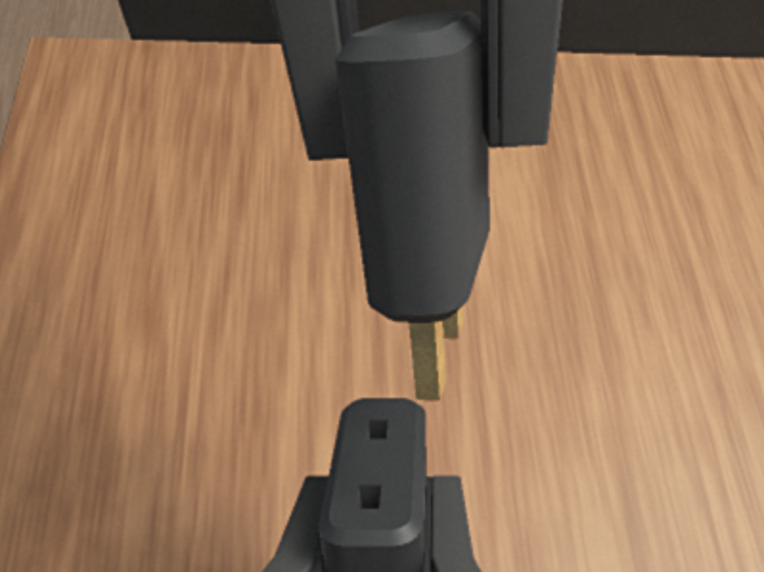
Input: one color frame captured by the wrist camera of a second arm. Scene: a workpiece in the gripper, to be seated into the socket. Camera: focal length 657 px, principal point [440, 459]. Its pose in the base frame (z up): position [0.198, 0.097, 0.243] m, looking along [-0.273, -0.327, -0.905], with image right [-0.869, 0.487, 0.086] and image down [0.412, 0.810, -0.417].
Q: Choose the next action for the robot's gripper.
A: Tilt the workpiece's rear end 3° to the right and 3° toward the viewer, pivoting on its tip. Turn it 9° anticlockwise, as seen from its rear end. Shift the workpiece 14 mm to the left and 5 mm away from the viewer. Then guide it straight in.

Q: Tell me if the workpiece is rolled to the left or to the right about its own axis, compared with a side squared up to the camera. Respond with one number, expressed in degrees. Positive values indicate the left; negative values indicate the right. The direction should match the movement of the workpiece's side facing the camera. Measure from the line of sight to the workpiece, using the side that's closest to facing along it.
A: +11

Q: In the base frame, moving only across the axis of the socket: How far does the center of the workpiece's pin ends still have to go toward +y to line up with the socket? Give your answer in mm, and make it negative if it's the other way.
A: -10

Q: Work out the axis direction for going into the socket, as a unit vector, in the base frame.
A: [0.14, 0.41, -0.90]

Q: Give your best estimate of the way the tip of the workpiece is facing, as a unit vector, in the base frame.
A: [0.11, 0.48, -0.87]

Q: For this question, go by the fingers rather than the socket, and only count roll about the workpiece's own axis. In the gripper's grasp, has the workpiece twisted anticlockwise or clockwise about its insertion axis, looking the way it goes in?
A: Clockwise
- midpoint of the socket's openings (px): [373, 460]
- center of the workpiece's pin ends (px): [441, 360]
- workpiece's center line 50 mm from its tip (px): [420, 30]
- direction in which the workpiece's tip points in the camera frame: [0.06, 0.80, 0.60]
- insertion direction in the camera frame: [0.00, 0.77, 0.64]
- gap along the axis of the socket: 27 mm
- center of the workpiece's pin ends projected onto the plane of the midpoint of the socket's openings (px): [441, 472]
